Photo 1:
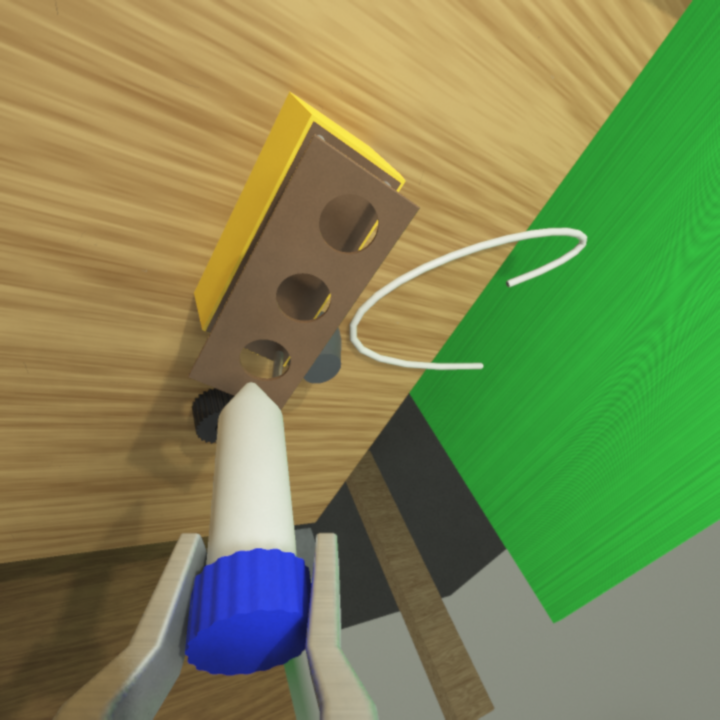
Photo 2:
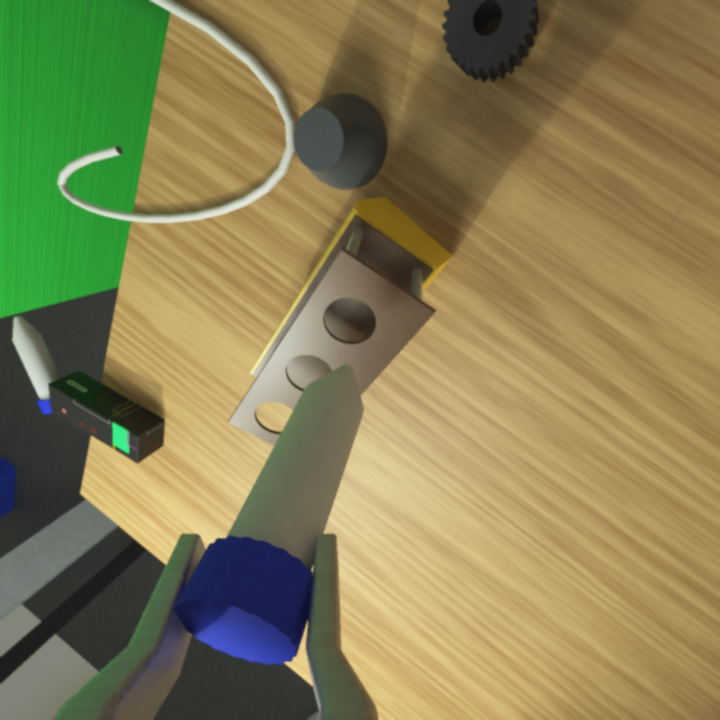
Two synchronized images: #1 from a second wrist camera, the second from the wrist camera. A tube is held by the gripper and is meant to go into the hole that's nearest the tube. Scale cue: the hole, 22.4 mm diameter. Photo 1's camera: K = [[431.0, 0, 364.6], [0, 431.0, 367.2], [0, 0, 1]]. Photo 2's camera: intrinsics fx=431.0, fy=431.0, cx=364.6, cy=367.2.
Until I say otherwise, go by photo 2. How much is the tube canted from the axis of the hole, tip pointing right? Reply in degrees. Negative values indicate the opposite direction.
6.4
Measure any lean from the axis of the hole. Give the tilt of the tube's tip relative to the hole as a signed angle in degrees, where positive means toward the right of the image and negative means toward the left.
+6.4°
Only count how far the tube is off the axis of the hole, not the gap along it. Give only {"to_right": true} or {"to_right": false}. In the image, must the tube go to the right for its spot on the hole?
{"to_right": false}
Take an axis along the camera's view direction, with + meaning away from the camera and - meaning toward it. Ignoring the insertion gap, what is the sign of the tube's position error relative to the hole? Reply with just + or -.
+
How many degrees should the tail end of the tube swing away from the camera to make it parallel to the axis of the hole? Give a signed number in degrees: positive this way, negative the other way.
-2.1
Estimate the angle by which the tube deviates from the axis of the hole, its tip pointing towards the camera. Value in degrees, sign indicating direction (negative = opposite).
2.1
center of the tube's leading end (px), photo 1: (250, 388)
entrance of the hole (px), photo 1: (265, 360)
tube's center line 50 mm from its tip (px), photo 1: (251, 489)
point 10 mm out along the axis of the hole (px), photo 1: (263, 374)
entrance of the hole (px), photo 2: (349, 321)
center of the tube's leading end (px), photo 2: (347, 370)
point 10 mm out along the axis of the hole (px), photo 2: (346, 334)
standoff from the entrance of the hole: 27 mm
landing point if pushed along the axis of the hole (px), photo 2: (355, 333)
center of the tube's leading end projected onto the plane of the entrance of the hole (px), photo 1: (257, 351)
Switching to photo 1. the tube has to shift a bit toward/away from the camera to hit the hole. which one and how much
away, 5 mm
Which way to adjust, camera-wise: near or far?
Far.
